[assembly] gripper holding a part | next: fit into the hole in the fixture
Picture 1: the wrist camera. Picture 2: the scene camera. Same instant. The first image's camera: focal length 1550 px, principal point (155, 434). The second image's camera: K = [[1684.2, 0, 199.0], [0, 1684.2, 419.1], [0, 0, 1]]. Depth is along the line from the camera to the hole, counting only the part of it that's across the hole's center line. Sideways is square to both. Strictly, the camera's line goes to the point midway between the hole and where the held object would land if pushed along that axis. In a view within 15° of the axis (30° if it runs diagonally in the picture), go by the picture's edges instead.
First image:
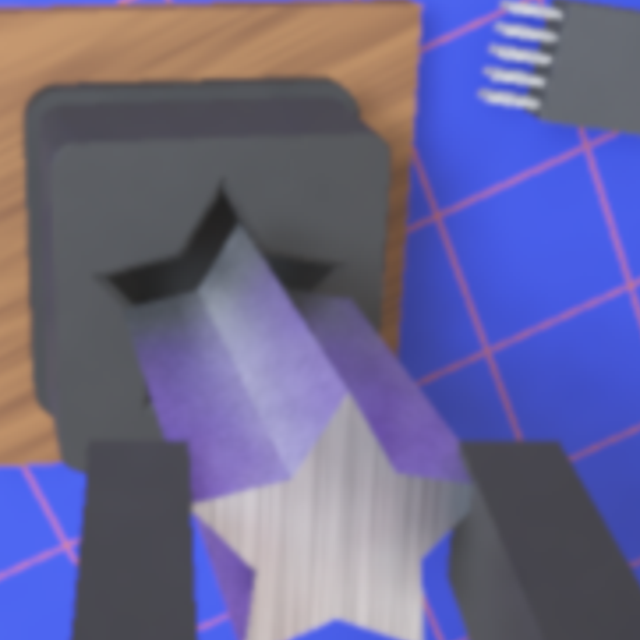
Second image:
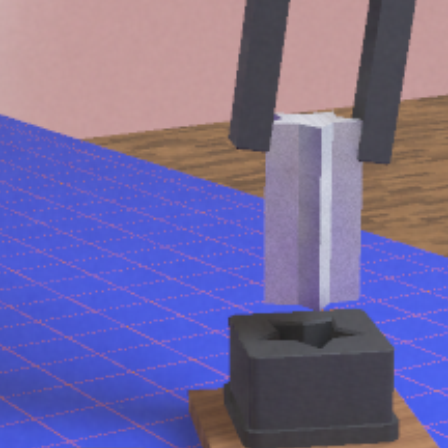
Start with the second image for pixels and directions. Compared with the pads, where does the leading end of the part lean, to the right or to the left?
right
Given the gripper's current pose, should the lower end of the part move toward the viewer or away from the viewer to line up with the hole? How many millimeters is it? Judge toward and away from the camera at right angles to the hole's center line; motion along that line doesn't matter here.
0 mm
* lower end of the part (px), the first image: (236, 340)
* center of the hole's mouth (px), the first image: (221, 309)
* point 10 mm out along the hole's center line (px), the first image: (234, 334)
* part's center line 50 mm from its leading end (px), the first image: (322, 506)
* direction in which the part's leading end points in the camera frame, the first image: [-0.13, -0.40, 0.90]
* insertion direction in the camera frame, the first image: [-0.14, -0.40, 0.90]
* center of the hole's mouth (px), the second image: (308, 331)
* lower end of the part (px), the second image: (309, 297)
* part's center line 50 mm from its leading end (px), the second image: (311, 144)
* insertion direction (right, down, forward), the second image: [0.02, 0.94, 0.34]
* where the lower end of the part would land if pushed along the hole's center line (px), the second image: (308, 331)
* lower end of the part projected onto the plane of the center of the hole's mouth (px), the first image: (221, 312)
